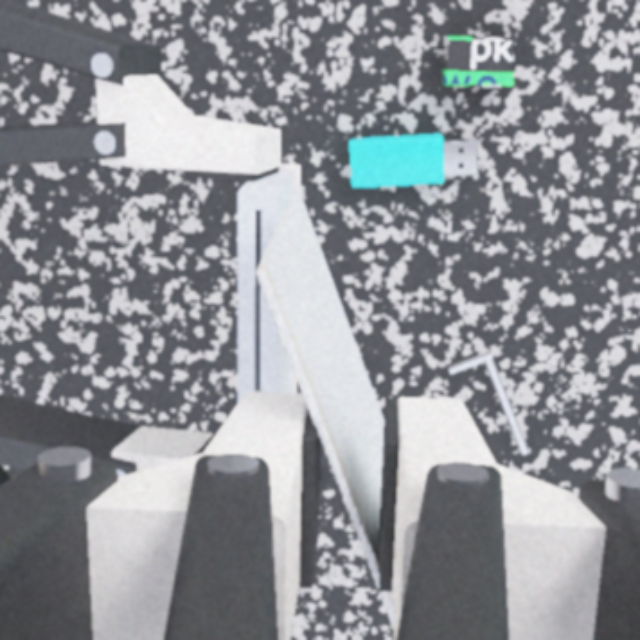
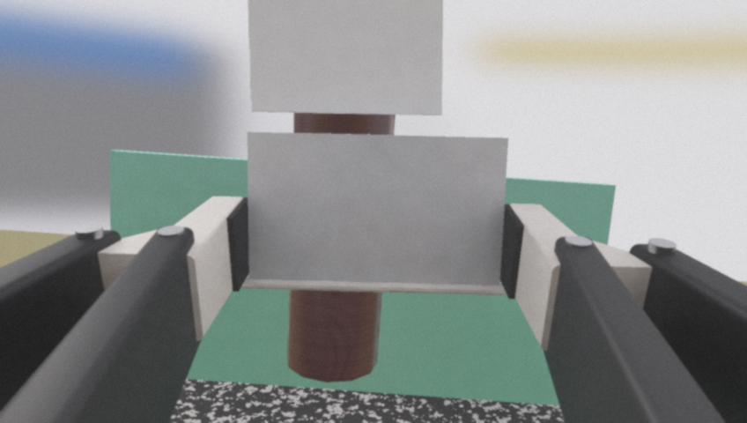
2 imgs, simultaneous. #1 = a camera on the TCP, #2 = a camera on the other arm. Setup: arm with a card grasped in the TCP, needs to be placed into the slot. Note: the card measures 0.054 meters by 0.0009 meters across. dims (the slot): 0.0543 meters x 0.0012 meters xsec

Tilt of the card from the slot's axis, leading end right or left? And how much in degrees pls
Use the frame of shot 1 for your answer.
Left, 1.3 degrees

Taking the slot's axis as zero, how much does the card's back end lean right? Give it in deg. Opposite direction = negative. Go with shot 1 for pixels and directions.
1.3

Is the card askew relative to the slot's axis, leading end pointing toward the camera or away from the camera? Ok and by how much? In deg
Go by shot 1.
Away, 2.0 degrees

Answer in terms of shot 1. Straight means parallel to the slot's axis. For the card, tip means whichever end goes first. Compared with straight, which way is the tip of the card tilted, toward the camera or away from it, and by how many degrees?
Away from the camera, 2.0°

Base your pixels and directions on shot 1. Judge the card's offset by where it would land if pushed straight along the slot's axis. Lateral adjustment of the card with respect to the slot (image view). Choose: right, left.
Left

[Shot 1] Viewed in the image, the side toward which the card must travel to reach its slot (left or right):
Left

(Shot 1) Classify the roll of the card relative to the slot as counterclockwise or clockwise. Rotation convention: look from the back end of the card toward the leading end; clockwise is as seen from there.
Counterclockwise

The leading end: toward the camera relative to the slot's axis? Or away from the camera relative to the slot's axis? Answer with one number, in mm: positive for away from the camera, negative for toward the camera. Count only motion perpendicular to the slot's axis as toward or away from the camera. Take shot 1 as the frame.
-10.7

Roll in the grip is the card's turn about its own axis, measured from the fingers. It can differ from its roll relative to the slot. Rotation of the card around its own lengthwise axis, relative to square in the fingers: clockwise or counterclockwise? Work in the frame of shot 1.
Counterclockwise
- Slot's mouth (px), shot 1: [257, 348]
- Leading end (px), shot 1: [345, 324]
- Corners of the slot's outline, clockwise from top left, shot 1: [255, 215], [261, 215], [260, 471], [254, 471]
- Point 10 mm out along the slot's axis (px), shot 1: [251, 363]
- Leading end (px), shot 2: [352, 113]
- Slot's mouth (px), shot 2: [377, 134]
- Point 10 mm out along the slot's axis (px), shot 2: [378, 92]
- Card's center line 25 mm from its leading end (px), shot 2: [351, 18]
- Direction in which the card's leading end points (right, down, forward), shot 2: [0.01, 0.99, 0.12]
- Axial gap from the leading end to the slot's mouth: 5.5 mm
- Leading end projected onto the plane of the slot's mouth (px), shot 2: [352, 134]
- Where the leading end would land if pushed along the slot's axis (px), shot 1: [346, 317]
